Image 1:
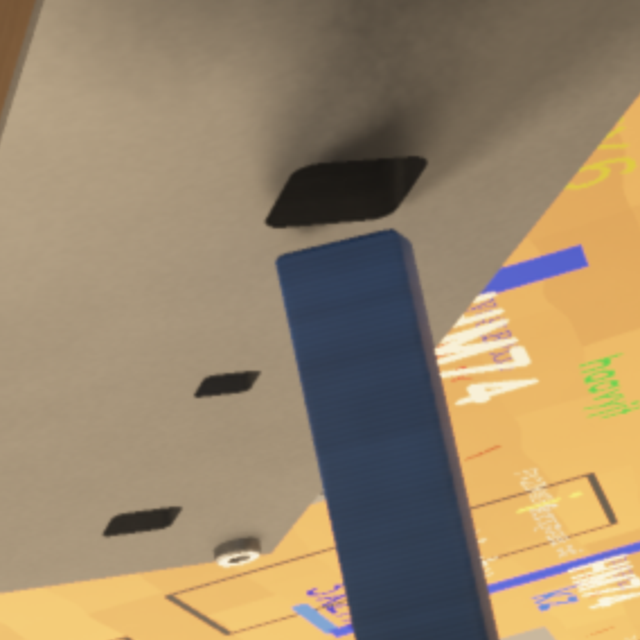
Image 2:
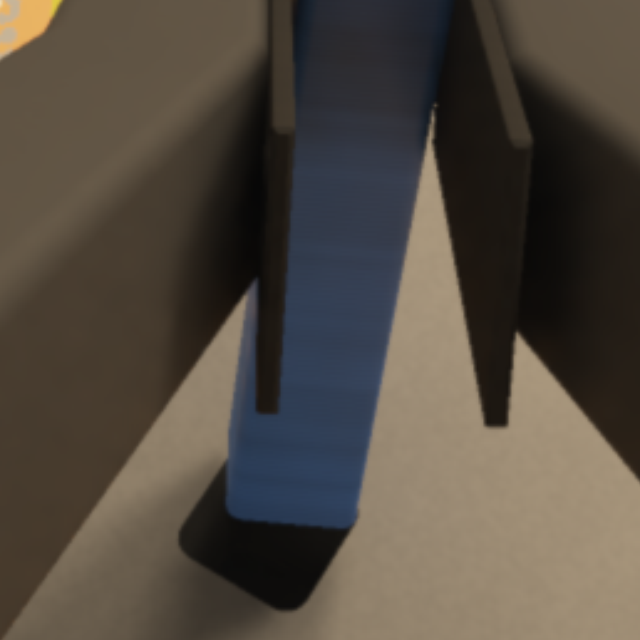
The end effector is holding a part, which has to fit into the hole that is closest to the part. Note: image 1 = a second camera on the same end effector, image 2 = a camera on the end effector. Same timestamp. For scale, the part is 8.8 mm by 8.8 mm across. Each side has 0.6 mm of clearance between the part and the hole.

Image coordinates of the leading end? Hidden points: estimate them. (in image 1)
[343, 247]
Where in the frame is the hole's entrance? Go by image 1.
[345, 192]
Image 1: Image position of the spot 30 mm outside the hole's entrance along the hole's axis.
[447, 612]
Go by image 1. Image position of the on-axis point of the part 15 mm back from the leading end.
[389, 458]
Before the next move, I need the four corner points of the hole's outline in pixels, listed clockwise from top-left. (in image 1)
[296, 164], [434, 154], [391, 218], [259, 230]
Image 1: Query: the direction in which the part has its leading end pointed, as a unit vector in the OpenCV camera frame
[-0.22, -0.96, 0.16]
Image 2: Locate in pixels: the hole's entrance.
[268, 524]
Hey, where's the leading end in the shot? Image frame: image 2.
[290, 475]
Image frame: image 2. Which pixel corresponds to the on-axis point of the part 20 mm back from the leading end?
[324, 267]
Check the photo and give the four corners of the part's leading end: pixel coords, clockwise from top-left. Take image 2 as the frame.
[228, 421], [353, 432], [355, 532], [225, 520]
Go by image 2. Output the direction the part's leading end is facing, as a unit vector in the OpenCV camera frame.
[-0.07, 0.80, 0.59]
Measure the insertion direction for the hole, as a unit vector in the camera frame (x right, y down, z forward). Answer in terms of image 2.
[0.00, 0.64, 0.77]
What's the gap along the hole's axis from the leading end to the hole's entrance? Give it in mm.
2.9 mm
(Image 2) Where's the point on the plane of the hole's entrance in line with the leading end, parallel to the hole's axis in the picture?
[288, 494]
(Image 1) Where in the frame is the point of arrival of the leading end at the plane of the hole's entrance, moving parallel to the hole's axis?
[334, 210]
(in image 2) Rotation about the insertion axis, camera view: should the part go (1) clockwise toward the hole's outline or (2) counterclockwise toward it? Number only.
1
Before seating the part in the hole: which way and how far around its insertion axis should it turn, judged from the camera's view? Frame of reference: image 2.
clockwise 29°
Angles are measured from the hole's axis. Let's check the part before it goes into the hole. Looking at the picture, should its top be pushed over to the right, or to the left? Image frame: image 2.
Left
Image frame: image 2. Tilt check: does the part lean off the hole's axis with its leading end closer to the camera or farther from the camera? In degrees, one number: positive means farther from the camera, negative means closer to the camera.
-15
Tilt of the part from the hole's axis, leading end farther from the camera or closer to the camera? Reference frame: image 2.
closer
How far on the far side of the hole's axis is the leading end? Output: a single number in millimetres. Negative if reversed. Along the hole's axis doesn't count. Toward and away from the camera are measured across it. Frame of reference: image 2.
2.4
